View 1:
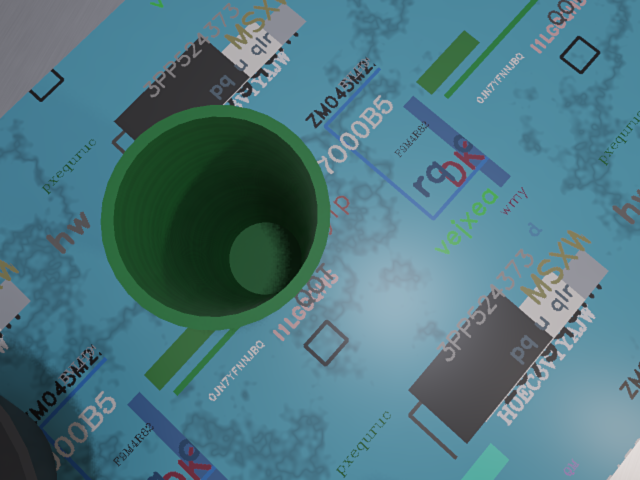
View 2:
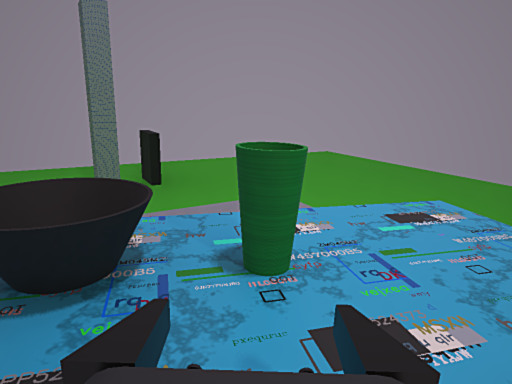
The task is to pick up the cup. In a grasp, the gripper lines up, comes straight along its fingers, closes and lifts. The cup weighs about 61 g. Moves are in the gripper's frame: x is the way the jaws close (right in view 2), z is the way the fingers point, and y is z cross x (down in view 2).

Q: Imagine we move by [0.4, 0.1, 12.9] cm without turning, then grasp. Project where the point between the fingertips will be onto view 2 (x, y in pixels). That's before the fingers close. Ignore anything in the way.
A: [260, 220]

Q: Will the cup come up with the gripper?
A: No
